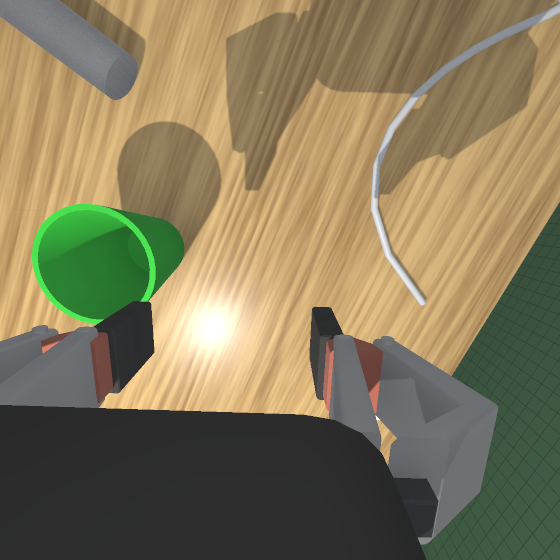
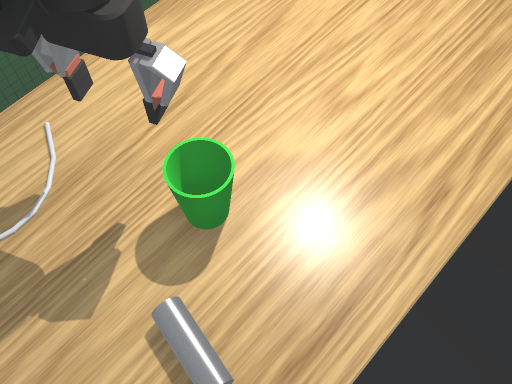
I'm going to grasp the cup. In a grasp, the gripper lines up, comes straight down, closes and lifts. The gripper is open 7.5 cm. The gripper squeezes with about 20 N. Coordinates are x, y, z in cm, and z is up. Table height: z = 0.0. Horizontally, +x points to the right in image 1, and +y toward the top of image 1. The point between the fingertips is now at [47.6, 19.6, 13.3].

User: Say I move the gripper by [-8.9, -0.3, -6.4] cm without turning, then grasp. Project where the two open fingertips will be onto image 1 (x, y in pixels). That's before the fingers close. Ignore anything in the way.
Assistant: [62, 295] and [172, 298]

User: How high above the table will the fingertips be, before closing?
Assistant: 6.9 cm

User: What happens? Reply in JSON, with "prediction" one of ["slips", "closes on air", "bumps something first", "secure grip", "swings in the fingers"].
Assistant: {"prediction": "secure grip"}

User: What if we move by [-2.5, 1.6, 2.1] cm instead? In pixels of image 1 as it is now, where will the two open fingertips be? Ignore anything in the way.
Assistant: [66, 311] and [254, 317]

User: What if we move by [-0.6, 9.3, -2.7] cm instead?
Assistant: [145, 131] and [297, 135]
